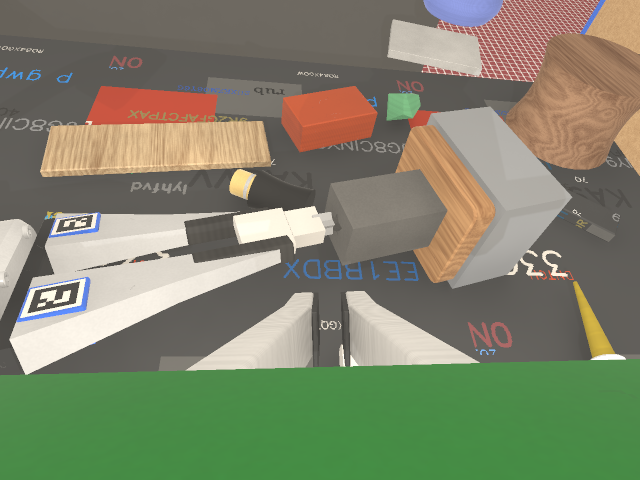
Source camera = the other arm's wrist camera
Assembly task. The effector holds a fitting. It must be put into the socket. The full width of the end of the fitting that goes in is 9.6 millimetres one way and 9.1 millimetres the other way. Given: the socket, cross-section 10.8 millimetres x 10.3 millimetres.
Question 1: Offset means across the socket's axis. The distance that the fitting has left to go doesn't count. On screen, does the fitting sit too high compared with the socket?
Yes
